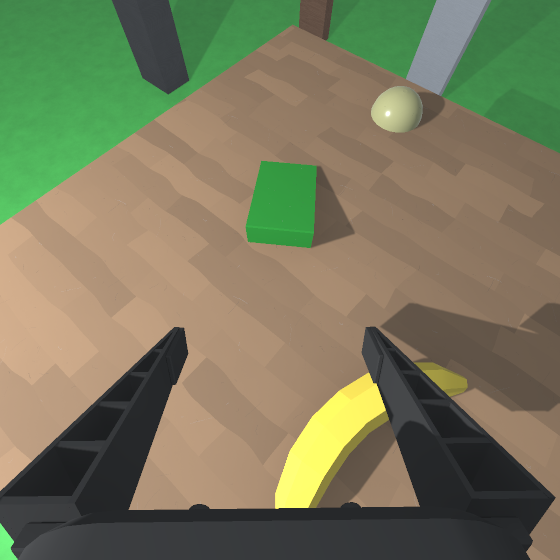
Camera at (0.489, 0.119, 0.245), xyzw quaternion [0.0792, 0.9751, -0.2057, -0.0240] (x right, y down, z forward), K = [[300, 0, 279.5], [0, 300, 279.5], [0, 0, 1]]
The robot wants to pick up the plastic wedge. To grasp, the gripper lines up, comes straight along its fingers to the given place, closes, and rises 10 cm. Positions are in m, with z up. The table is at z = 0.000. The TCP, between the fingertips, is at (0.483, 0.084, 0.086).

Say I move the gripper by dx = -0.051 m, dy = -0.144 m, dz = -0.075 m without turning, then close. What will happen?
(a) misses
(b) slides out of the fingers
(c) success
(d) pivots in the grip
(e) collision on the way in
e

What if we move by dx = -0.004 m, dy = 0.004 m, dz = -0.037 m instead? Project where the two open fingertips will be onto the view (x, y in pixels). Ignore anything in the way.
(209, 358) and (355, 357)

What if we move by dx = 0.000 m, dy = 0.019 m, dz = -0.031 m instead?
(202, 383) and (358, 382)
